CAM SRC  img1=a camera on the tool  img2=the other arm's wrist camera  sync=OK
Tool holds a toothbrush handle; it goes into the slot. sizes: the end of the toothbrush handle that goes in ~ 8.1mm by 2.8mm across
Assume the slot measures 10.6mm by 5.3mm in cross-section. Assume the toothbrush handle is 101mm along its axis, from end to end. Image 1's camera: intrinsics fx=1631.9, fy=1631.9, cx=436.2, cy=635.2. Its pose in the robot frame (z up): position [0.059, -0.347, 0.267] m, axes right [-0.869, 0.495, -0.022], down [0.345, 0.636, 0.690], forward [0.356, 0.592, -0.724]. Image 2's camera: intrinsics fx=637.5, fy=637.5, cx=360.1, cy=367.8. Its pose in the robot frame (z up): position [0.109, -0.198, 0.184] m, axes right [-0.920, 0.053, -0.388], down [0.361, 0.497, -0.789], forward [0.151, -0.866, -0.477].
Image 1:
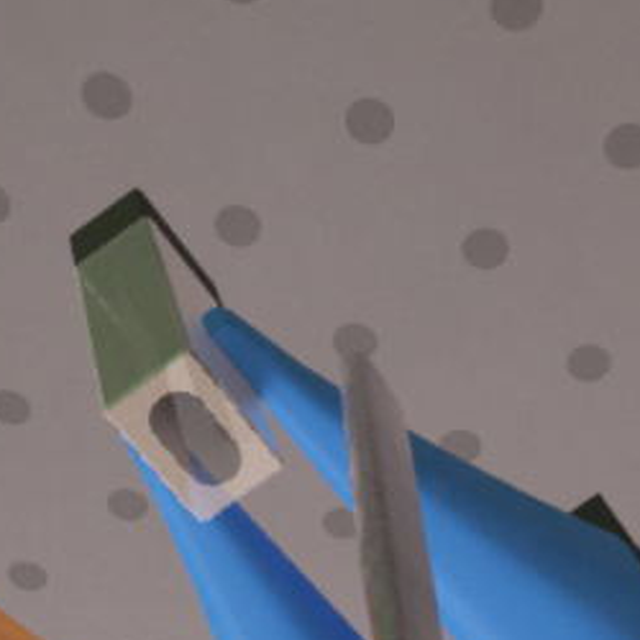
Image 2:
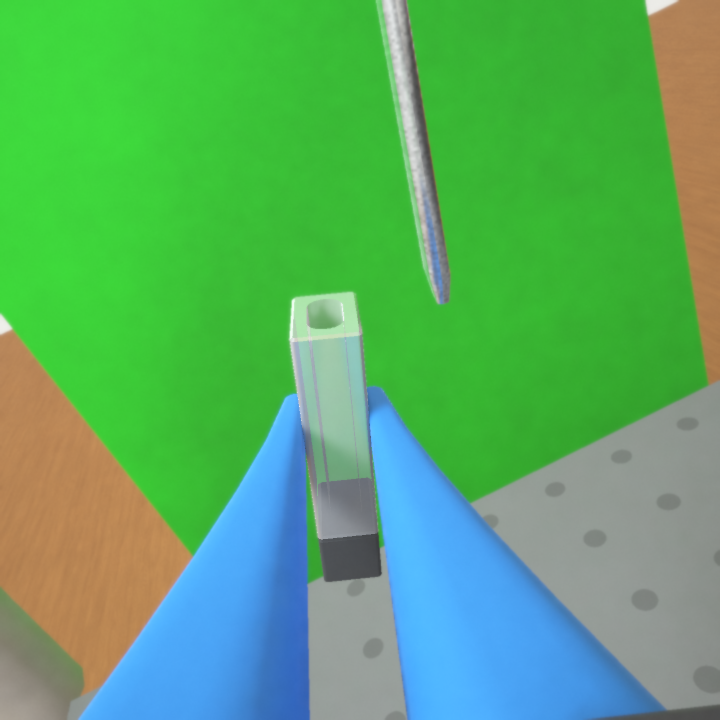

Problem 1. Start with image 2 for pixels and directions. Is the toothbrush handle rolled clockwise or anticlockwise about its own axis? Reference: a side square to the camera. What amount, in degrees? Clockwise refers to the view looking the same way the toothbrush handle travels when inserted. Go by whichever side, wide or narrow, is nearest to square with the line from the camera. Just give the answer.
anticlockwise, 7°
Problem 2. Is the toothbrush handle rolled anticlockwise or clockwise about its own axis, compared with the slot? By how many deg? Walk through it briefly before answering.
Across its leading end, its midline runs from (435, 299) to (447, 296)
Matched to the slot, that would run from (435, 299) to (447, 296)
So it's rolled about 0°
So: 0°
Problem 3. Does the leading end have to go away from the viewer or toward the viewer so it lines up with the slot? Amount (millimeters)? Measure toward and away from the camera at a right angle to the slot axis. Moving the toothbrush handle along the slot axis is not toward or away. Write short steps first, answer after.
Image 2: leading end at (441, 298), slot at (324, 313)
Image 1: leading end at (368, 373), slot at (196, 439)
Let g be the gap along the axis, d the offset away from image 2's camera, and s the offset to the right in image 2
s ≈ 16.5 mm
In image 2 it looks 0.4 mm out along the axis: 0.92 g + 0.4 d - 0.04 s = 0.4
In image 1 it looks -1.5 mm out along the axis: 0.45 g - 0.85 d - 0.27 s = -1.5
Solving: g = 2.2 mm, d = -2.3 mm
So: away, 2.3 mm
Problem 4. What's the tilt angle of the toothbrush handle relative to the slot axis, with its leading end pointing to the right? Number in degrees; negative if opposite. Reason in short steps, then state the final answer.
Leading end at (441, 298)
30 mm back along its center line: (401, 62)
If it were straight, that would be at (438, 57)
The difference has a component of 35.4 px to the left
At about 8.57 px/mm, that's 35.4 / 8.57 = 4.1 mm
Its rear end leans asin(4.1 / 30) = 8° that way, so its leading end points to the right
So: 8
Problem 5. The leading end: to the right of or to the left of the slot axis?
right
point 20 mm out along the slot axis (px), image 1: (227, 546)
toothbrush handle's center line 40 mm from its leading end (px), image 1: (403, 611)
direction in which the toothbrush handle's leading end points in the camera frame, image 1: [-0.09, -0.55, 0.83]
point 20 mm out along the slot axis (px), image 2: (309, 171)
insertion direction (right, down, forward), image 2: [0.07, 0.87, 0.48]
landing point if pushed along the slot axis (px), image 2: (441, 312)
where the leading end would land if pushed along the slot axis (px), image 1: (363, 364)
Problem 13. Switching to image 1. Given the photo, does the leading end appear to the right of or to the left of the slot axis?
right
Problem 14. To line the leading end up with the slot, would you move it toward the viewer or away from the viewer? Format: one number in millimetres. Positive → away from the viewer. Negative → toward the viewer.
0.7
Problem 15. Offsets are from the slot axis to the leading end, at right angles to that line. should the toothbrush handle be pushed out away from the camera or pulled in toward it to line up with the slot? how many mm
pushed out away from the camera, 0.7 mm
